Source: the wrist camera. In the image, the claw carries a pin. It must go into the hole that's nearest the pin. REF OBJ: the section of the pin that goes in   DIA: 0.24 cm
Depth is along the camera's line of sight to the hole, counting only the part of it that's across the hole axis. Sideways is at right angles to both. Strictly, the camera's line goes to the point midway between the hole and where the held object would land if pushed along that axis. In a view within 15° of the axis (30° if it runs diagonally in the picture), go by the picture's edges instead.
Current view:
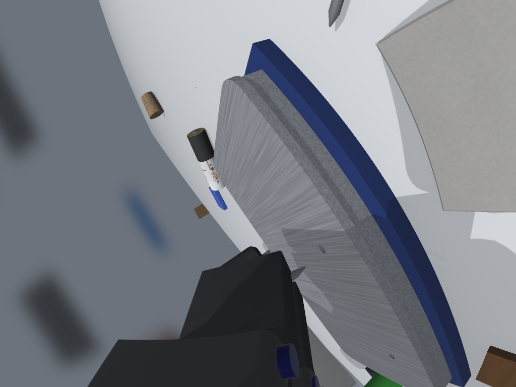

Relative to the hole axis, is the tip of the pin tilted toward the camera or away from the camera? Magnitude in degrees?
Can't tell exactly from this view: probably between 19° toward and 14° away. I'd look again from closer, or from another side.
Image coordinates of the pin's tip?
[305, 266]
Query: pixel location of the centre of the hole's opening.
[322, 249]
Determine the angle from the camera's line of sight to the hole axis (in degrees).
67°
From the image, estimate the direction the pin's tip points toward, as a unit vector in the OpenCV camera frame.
[0.83, -0.45, 0.34]
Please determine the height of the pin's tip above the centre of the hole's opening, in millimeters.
7.7 mm
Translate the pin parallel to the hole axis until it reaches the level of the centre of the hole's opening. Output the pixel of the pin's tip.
[324, 250]
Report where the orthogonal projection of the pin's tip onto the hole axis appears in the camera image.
[303, 264]
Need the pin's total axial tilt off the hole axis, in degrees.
5°
